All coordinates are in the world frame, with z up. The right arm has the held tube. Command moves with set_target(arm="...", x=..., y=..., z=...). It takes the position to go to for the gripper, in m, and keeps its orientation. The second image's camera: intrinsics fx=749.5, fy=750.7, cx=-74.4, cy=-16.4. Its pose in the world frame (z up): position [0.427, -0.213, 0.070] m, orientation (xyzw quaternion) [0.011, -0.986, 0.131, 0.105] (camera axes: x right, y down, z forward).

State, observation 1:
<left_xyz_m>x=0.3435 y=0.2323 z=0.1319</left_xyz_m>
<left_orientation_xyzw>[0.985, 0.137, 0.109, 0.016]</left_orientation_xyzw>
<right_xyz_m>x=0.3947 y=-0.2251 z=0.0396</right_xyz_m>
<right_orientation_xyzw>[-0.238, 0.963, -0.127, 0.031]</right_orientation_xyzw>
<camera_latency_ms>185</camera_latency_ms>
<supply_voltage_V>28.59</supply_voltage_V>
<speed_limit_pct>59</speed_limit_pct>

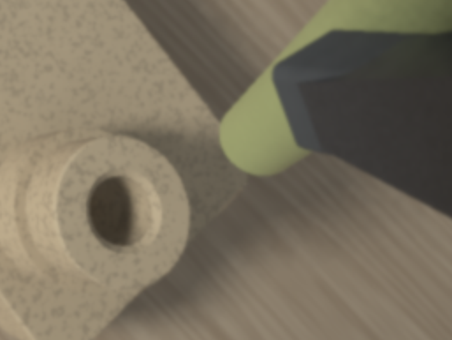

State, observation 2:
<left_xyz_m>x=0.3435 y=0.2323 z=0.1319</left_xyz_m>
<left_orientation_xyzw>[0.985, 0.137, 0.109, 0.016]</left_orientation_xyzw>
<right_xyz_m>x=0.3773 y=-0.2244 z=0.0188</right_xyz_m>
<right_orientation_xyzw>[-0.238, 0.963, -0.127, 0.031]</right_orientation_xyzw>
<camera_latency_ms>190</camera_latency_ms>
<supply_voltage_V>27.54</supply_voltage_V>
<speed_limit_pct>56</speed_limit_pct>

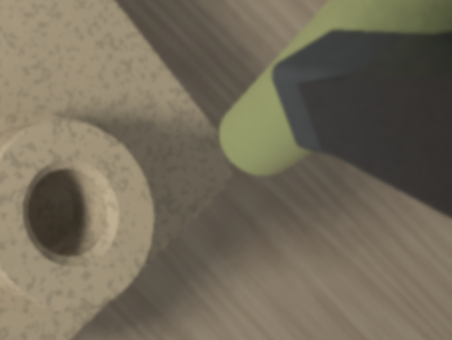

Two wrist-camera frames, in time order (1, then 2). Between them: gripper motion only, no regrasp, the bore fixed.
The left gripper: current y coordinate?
0.2323

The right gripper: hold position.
set_target(arm="right", x=0.3773, y=-0.2244, z=0.0188)

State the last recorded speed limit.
56%
